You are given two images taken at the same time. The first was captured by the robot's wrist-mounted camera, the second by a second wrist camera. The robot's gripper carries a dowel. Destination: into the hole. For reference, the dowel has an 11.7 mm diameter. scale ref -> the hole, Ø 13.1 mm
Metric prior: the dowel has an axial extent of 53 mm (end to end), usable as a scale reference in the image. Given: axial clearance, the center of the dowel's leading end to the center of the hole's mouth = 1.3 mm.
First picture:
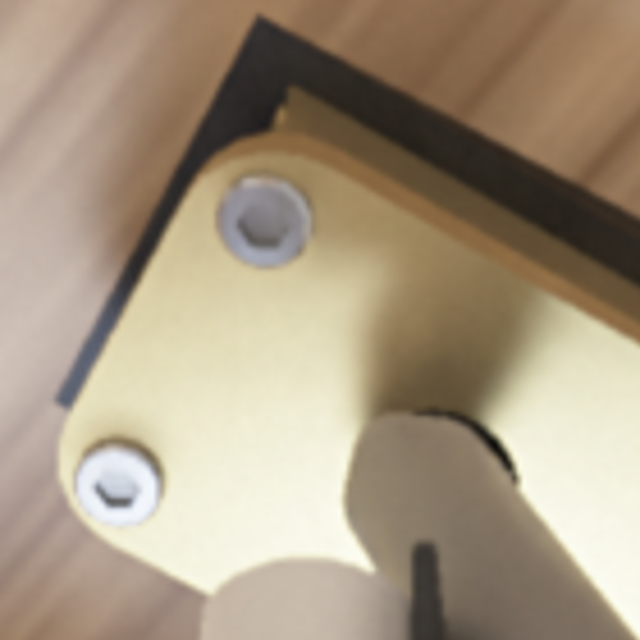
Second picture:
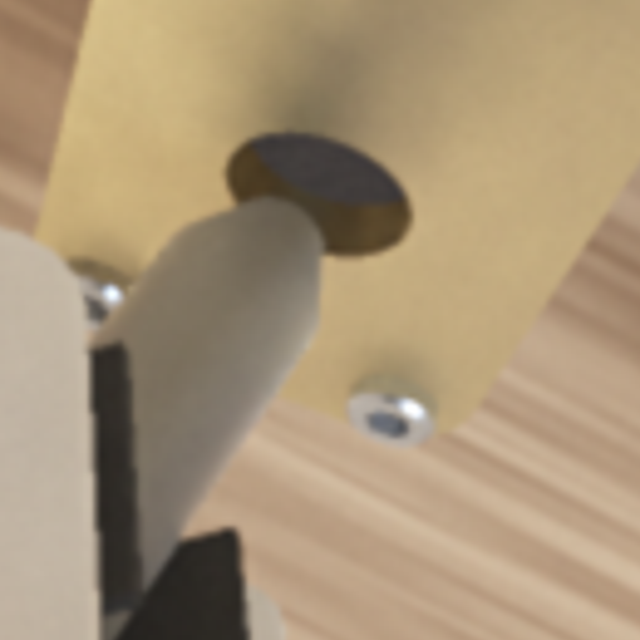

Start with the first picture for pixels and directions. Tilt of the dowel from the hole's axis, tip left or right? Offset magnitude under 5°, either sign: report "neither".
Left
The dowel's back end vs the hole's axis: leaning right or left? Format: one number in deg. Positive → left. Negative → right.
-20
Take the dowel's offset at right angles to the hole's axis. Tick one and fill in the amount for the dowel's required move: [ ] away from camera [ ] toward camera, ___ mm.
Away from camera, 3 mm
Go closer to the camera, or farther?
Farther.
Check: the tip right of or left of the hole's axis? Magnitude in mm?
Left, 4 mm
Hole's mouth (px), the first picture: (435, 488)
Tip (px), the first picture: (392, 453)
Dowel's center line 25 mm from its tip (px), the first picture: (499, 604)
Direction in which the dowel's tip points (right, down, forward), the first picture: [-0.36, -0.48, 0.80]
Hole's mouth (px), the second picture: (317, 196)
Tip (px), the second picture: (277, 239)
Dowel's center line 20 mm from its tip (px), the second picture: (157, 404)
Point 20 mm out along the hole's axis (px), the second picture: (226, 442)
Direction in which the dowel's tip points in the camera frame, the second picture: [0.44, -0.60, 0.67]
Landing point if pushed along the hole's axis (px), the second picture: (283, 224)
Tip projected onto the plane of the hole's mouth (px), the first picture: (393, 446)
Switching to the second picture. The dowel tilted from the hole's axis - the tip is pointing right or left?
Right
